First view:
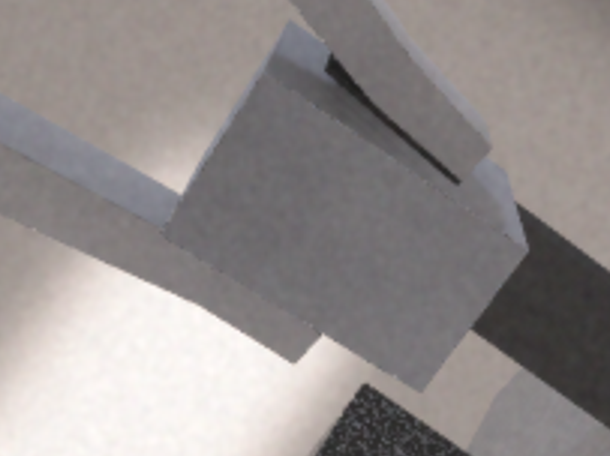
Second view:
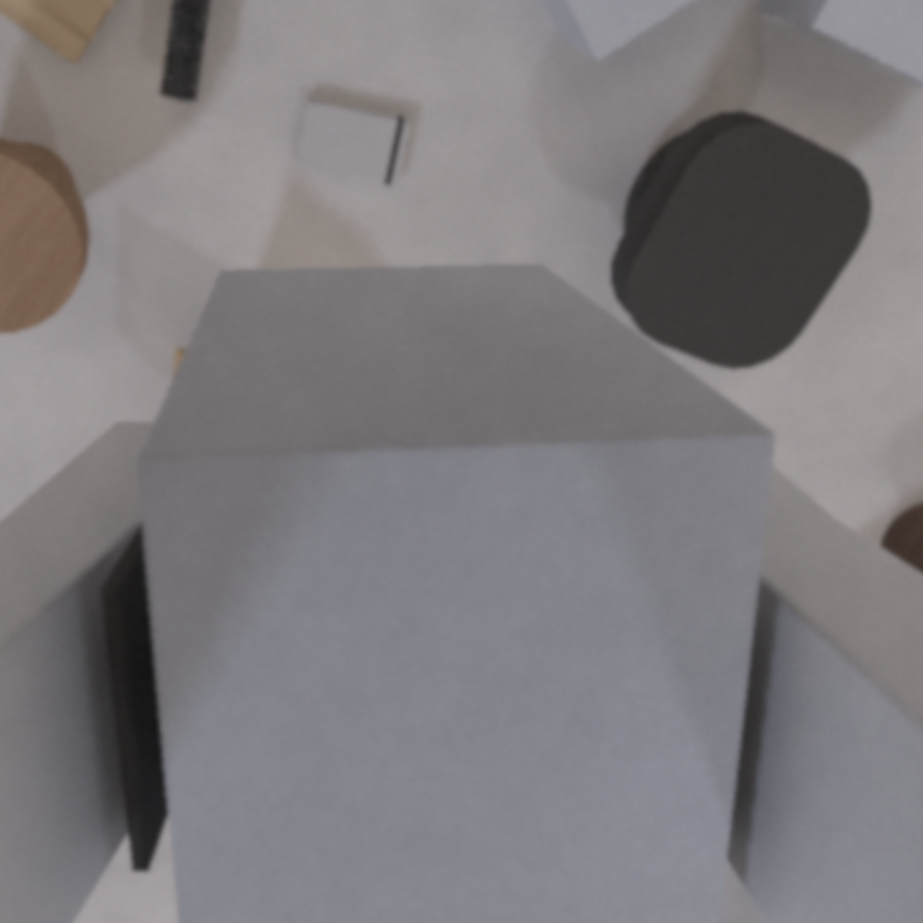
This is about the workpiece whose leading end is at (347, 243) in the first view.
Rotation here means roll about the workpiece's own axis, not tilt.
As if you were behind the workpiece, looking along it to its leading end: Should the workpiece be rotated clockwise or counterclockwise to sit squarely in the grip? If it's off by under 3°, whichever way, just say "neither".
counterclockwise
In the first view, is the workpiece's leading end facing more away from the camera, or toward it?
toward
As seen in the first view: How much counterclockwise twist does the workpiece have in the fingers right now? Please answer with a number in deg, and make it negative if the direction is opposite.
7
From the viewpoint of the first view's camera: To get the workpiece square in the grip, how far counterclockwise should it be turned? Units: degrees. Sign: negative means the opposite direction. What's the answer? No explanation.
-7
